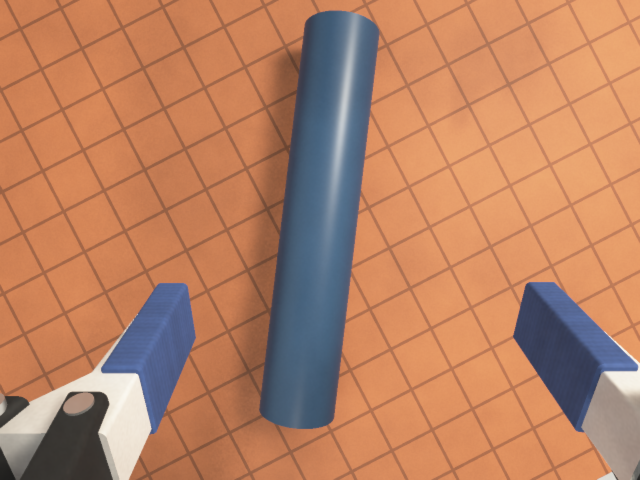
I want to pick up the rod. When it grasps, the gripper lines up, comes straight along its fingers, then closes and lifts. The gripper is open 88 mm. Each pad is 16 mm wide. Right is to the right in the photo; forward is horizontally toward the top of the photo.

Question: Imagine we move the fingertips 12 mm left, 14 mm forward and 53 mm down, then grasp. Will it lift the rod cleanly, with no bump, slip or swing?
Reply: No.

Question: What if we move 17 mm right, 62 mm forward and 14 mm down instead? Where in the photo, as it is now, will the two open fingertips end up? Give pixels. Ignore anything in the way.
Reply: [261, 100] and [551, 100]

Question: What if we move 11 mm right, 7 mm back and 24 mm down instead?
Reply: [248, 320] and [515, 319]

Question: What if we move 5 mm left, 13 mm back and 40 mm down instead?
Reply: [212, 328] and [451, 327]
